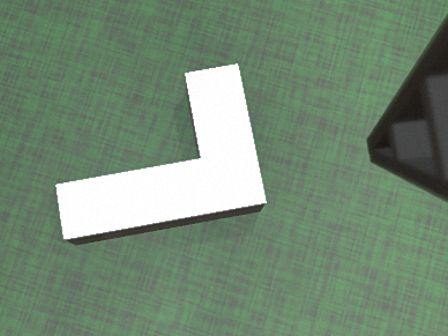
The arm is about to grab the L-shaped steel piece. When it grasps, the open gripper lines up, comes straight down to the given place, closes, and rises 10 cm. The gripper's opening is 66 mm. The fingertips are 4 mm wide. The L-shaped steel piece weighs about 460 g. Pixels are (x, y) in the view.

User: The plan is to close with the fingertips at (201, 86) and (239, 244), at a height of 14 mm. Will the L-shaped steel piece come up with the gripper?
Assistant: No.
